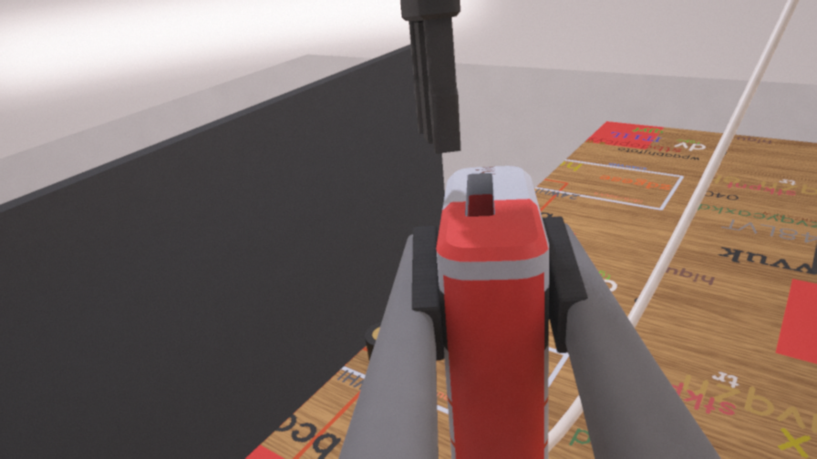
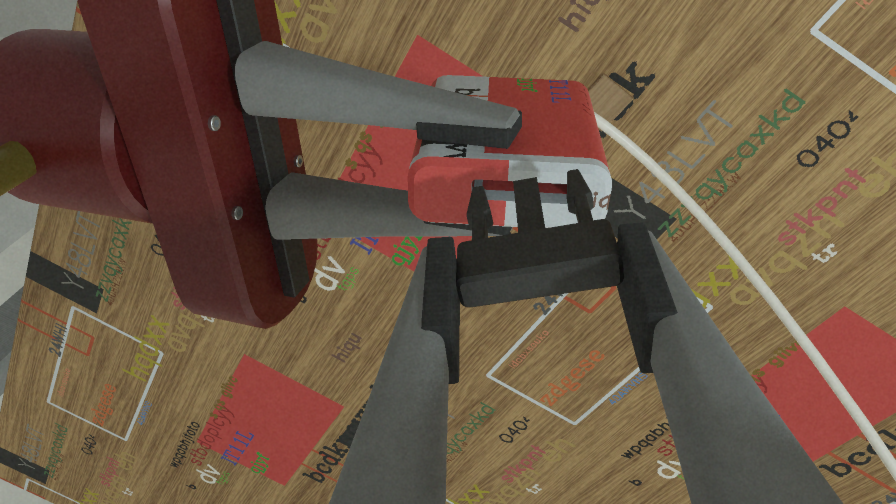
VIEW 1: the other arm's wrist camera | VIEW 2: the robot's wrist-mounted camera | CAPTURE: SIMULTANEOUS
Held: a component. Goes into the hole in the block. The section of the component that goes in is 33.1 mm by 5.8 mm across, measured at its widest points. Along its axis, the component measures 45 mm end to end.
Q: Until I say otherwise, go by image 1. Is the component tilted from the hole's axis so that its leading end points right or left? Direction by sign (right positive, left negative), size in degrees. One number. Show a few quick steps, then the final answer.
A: Leading end at (437, 140)
30 mm back along its center line: (427, 12)
If it were straight, that would be at (429, 11)
The difference has a component of 1.9 px left
At about 4.37 px/mm, that's 1.9 / 4.37 = 0.4 mm
Its rear end leans asin(0.4 / 30) = 1° that way, so its leading end points right
Final answer: 1
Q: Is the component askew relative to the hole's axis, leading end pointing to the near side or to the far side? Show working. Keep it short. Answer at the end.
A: If it were straight, the component would be seen about 77° from end-on
It's seen about 79° from end-on
Its rear end leans 79 - 77 = 2° to the far side, so its leading end points to the near side
Final answer: near side
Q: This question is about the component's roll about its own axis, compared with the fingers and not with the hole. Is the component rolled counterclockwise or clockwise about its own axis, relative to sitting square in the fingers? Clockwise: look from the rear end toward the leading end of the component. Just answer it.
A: counterclockwise
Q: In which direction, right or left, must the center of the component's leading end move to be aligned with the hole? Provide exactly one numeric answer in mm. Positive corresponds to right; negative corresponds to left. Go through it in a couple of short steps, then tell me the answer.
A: Leading end at (437, 140), hole at (479, 192)
Gap along the axis ≈ 14.5 mm
Pushed straight in, it lands at (441, 196)
Its miss has a component of 38.5 px left
Scale that way ≈ 3.93 px/mm
Offset = 38.5 / 3.93 = 9.8 mm
Final answer: 9.8
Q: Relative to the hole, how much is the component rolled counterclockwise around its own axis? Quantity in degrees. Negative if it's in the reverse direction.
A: 13
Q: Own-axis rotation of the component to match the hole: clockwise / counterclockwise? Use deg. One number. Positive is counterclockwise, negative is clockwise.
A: -13
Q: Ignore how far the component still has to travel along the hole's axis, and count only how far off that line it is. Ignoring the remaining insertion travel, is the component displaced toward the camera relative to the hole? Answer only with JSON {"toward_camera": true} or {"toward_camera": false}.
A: {"toward_camera": true}
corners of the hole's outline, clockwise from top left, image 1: (467, 173), (492, 172), (495, 215), (464, 217)
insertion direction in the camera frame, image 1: [0.08, 0.93, 0.37]
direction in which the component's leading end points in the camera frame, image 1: [0.09, 0.94, 0.33]
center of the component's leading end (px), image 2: (526, 187)
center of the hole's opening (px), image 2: (527, 192)
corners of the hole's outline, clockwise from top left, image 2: (471, 179), (585, 185), (582, 204), (471, 199)
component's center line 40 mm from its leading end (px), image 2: (537, 271)
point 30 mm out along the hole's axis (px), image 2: (530, 248)
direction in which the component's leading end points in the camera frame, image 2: [0.03, -0.56, 0.83]
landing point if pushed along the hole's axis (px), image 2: (525, 163)
